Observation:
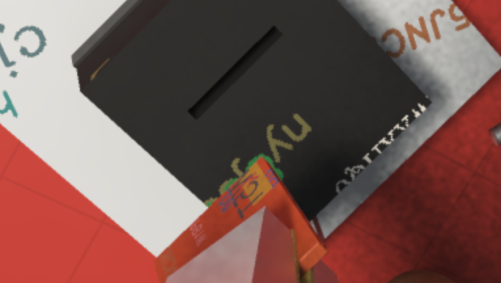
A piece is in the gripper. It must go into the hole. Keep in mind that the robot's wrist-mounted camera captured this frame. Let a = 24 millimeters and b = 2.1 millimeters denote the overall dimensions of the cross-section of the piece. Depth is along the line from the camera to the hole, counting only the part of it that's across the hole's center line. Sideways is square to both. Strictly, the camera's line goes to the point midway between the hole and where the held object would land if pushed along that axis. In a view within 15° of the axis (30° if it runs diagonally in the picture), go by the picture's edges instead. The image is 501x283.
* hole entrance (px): (235, 72)
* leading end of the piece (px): (211, 212)
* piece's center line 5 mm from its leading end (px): (217, 225)
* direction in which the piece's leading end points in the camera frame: [-0.19, -0.26, 0.95]
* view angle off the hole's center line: 19.0°
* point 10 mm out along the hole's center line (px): (245, 86)
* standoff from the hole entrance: 43.7 mm
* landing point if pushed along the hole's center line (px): (173, 126)
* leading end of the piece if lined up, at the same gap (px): (290, 143)
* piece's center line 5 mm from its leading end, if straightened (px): (217, 225)

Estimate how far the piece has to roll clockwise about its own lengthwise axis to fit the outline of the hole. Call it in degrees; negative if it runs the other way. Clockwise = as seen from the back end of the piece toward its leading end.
-0.7

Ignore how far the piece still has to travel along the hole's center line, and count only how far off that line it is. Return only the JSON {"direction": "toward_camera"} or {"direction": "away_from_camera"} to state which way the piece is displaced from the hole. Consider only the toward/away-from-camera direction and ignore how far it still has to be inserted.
{"direction": "away_from_camera"}

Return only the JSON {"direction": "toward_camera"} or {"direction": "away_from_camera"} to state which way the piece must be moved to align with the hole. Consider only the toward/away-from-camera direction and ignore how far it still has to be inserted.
{"direction": "toward_camera"}
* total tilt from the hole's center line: 0.0°
